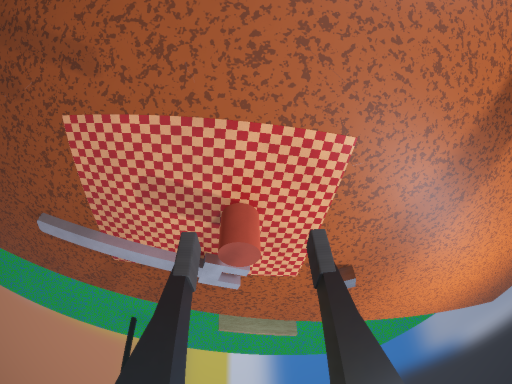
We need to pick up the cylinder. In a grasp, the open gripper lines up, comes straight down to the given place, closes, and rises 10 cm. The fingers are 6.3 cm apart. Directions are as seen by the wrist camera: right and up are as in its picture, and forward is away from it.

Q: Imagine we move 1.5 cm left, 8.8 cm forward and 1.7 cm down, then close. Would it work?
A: Yes.

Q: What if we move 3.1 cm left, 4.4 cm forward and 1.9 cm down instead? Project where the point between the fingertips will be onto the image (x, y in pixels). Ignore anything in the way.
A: [213, 253]

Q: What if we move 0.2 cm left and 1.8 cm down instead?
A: [250, 270]

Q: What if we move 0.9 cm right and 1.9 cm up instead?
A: [269, 207]

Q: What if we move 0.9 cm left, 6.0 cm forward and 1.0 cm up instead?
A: [243, 214]
